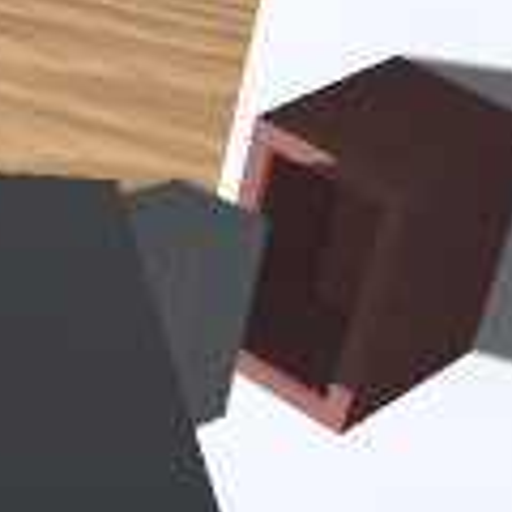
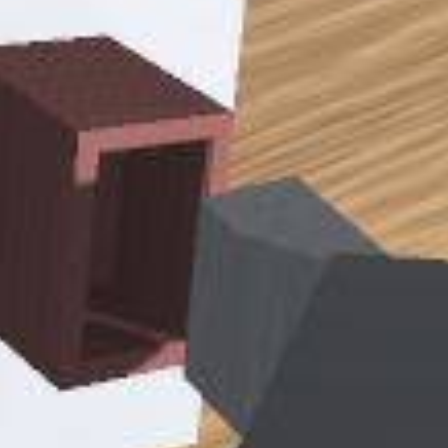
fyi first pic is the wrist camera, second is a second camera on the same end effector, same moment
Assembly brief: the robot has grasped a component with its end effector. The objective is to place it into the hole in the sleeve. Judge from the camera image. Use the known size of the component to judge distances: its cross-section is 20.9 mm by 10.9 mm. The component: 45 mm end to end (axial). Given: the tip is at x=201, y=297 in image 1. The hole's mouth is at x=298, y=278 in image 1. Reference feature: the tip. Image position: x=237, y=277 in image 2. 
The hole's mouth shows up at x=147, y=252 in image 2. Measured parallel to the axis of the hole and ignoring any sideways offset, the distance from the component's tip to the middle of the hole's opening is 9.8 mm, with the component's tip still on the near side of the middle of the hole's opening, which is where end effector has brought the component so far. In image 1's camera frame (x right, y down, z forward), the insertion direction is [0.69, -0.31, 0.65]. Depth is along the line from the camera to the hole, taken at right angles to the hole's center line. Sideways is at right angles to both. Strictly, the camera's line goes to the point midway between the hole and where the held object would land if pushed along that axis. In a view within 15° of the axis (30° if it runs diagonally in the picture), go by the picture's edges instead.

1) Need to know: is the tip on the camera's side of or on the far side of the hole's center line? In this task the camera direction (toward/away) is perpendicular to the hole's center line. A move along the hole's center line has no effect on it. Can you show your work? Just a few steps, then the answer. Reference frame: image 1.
Image 1: tip at x=201, y=297, hole at x=298, y=278
Image 2: tip at x=237, y=277, hole at x=147, y=252
Let g be the gap along the axis, d the offset away from image 1's camera, and s the offset downward in image 1
s ≈ -2.7 mm
In image 1 it looks 9.0 mm out along the axis: 0.66 g + 0.75 d + 0.01 s = 9.0
In image 2 it looks -3.3 mm across the axis (down is positive): -1.0 d - 0.02 s = -3.3
Solving: g = 9.9 mm, d = 3.4 mm
Answer: Far side
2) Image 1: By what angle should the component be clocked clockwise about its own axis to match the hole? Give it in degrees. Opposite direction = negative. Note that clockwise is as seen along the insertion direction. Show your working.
Across its tip, its midline runs from x=181, y=393 to x=222, y=197
Matched to the hole, that would run from x=173, y=388 to x=231, y=202
So it's rolled about 5° counterclockwise
Answer: 5
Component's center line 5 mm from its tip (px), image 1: x=170, y=308
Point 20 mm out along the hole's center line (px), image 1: x=170, y=347
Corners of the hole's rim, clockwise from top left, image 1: x=271, y=151, x=377, y=208, x=324, y=401, x=226, y=341
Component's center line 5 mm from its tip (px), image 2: x=266, y=303
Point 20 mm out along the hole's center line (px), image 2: x=260, y=335
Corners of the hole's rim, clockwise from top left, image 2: x=101, y=154, x=210, y=140, x=189, y=342, x=84, y=363
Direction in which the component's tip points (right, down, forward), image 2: [-0.59, -0.53, 0.60]
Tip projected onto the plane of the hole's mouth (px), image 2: x=183, y=238
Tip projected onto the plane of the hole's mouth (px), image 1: x=262, y=266
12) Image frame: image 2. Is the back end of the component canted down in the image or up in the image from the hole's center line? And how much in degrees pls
Down, 6 deg
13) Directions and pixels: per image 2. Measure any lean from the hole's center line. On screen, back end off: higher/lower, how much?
Lower, 6°
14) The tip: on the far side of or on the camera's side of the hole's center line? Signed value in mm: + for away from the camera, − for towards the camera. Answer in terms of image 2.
2.8
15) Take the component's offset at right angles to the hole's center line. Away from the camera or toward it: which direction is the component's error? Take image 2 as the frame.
Away from the camera.
